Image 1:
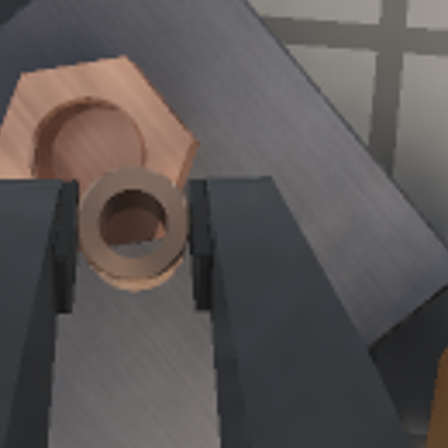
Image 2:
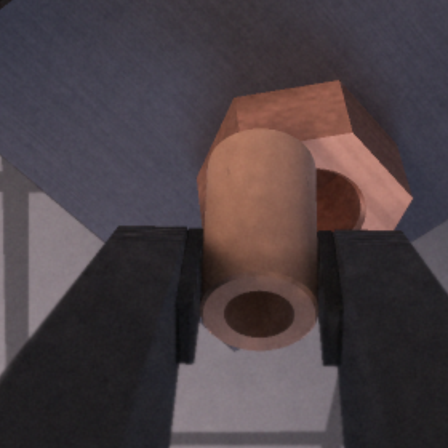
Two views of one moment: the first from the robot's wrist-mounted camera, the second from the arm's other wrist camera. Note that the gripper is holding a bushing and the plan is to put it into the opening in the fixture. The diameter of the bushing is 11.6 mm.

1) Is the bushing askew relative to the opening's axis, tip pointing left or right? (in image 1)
Left

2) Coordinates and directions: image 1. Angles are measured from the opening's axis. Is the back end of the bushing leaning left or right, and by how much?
Right, 6°

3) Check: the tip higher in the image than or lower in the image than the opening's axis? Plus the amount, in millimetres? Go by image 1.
9.3 mm lower

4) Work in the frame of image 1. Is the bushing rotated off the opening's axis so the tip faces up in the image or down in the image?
Down

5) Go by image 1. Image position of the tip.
[134, 238]

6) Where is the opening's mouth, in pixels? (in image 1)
[87, 156]

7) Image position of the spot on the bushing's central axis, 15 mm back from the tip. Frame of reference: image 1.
[133, 228]

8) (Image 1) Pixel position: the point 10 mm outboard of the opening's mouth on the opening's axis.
[73, 153]

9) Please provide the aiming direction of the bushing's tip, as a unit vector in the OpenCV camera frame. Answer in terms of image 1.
[0.01, 0.11, 0.99]

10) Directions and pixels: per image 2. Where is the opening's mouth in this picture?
[307, 215]

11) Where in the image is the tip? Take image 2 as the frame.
[261, 170]

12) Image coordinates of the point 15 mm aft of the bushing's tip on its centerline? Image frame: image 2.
[260, 271]

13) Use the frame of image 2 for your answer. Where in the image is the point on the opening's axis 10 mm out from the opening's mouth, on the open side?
[319, 273]

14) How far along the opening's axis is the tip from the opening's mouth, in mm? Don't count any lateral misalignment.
3.4 mm

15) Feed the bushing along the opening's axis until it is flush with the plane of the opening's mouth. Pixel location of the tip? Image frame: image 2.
[258, 151]

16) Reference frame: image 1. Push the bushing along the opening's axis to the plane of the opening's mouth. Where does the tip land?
[138, 238]
